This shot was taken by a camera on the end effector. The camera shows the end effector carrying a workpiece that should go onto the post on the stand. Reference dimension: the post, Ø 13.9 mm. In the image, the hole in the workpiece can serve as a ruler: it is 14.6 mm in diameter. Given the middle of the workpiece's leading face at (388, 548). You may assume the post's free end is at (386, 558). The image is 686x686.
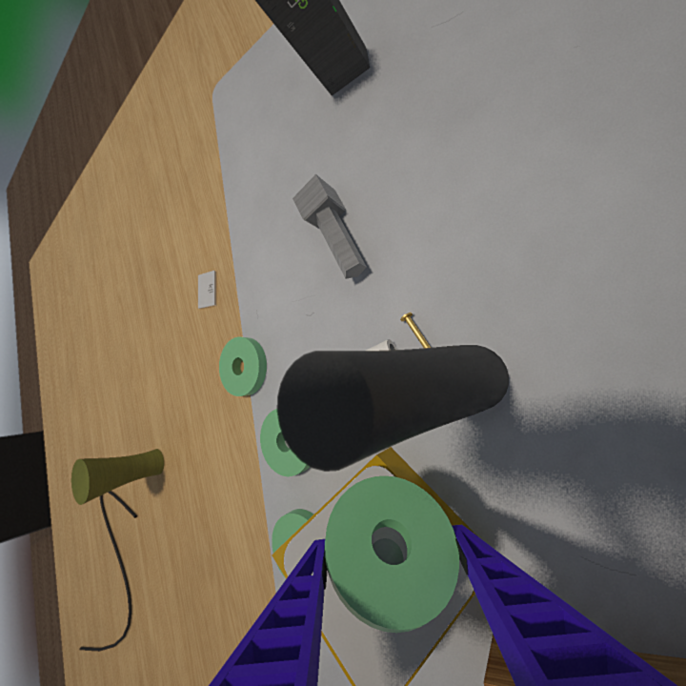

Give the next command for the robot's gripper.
Tilt the workpiece's tail end 6° left and 13° down in the image, pivoting on its leading end. Move the workpiece 0.0033 m down in the image. Then push it straight on.
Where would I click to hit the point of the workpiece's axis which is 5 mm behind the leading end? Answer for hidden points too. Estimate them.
(390, 544)
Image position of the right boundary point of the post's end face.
(403, 558)
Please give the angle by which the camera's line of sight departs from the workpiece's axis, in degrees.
17°
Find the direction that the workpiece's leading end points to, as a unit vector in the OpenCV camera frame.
[-0.05, 0.73, 0.68]
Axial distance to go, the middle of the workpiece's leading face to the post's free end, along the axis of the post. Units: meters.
Can't tell exactly when looking along the axis: about 0.0050 to 0.0220 m. A side view would help.
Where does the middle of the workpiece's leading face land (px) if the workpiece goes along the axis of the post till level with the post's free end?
(386, 548)
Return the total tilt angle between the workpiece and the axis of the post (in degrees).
14°
